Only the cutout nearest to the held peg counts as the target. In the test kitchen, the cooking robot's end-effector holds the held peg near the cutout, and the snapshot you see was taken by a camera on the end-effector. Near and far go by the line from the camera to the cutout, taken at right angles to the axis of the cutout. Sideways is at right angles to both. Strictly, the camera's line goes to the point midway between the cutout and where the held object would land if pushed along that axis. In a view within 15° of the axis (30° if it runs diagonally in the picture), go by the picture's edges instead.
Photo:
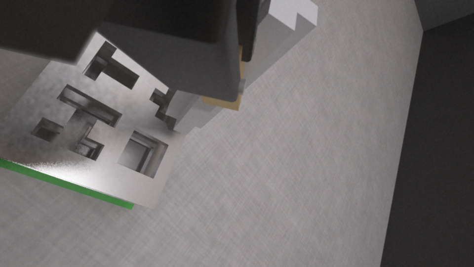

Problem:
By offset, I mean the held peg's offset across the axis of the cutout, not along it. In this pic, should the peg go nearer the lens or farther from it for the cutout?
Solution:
Nearer

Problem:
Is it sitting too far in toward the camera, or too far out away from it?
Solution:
Too far out away from it

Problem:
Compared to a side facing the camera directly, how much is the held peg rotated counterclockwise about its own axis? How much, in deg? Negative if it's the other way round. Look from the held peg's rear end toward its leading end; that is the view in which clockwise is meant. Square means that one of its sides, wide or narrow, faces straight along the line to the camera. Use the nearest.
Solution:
+18.5

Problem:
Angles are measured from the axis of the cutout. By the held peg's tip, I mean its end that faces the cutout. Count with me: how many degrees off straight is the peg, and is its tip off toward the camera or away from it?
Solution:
6.1 degrees, away from the camera.

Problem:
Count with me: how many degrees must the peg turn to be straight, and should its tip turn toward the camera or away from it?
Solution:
6.1 degrees, toward the camera.

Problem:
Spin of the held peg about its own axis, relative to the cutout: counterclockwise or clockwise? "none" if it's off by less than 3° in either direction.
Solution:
counterclockwise

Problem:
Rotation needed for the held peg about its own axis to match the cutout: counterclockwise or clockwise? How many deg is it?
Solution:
4.3° clockwise

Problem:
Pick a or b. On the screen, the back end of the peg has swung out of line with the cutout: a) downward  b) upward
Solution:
b

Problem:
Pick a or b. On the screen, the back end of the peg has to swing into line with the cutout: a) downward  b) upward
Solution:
a

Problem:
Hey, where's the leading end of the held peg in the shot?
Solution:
(185, 115)

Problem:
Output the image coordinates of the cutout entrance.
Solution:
(168, 104)

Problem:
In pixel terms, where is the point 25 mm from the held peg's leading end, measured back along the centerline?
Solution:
(196, 102)

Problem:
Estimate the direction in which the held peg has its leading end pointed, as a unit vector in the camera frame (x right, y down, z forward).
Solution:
[-0.47, 0.28, 0.84]

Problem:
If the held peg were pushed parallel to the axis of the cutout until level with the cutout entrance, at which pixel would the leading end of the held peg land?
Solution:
(179, 118)

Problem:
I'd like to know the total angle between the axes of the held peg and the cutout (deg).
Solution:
14.7
